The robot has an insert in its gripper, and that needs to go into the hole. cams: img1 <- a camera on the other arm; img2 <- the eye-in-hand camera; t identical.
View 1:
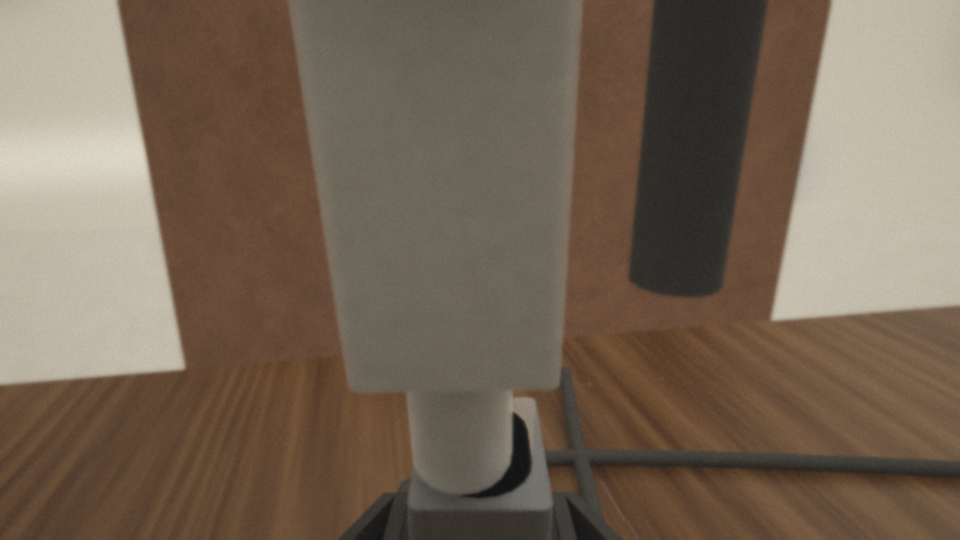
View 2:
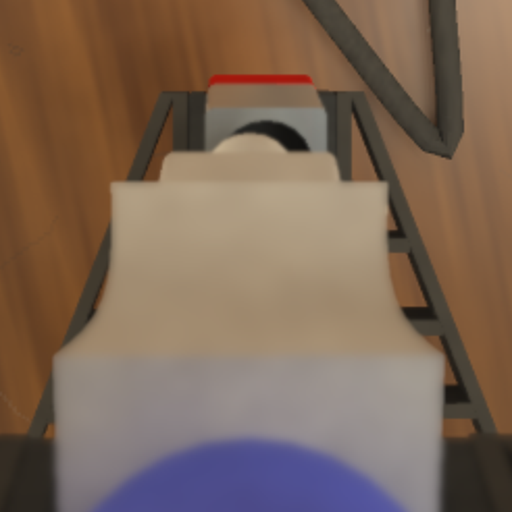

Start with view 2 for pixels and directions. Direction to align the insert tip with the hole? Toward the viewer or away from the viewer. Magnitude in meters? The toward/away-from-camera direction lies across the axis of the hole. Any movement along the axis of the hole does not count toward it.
0.0003 m toward

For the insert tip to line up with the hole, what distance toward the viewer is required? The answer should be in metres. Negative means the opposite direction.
+0.0003

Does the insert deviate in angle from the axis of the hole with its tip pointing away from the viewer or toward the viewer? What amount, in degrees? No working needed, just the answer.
6° toward

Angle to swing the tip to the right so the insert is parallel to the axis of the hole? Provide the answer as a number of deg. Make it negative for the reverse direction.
-2

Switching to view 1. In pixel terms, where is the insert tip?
[463, 440]

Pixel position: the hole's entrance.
[479, 445]

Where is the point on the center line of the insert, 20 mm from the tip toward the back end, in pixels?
[456, 273]

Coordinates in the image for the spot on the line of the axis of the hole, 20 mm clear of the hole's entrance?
[479, 272]

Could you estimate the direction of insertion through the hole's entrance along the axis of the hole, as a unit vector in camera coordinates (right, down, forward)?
[0.00, 0.94, 0.34]

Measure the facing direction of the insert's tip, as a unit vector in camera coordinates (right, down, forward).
[0.02, 0.90, 0.44]

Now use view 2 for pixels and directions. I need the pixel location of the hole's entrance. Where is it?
[265, 189]

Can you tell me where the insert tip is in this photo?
[249, 195]

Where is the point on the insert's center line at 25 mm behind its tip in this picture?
[249, 298]

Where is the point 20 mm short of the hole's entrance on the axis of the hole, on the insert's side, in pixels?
[272, 243]

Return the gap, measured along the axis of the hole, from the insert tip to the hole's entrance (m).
0.0010

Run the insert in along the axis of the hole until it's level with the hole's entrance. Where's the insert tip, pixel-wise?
[249, 193]

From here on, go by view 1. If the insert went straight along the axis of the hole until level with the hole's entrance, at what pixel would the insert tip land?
[463, 447]

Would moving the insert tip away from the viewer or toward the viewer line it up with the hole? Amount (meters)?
0.0004 m away
